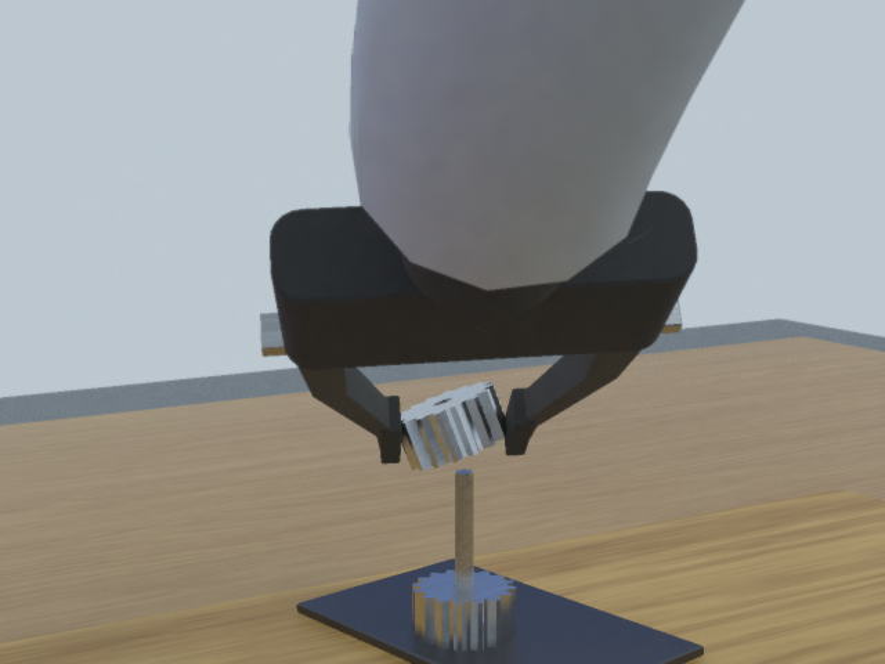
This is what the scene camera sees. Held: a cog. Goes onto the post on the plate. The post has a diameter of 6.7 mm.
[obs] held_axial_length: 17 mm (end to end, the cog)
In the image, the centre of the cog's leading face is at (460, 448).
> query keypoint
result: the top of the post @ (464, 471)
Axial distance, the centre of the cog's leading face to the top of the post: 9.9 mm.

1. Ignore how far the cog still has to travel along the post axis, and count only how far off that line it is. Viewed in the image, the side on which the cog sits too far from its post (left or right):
Left
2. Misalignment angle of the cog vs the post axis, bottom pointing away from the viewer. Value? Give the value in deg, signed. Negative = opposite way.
-1
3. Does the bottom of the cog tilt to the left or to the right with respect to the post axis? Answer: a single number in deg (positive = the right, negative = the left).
20
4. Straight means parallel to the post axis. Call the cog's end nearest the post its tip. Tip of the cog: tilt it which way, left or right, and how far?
20° to the left
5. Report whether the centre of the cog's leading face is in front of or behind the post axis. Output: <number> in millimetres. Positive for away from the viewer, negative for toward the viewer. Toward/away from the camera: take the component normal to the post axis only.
-7.5
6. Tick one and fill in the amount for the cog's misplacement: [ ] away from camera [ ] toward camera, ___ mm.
Toward camera, 7.5 mm
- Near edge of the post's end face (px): (464, 473)
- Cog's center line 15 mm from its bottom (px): (445, 408)
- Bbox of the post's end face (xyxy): [455, 469, 472, 473]
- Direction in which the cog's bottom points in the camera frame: [0.35, 0.93, 0.12]
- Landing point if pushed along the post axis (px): (460, 476)
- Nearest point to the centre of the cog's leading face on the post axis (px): (464, 443)
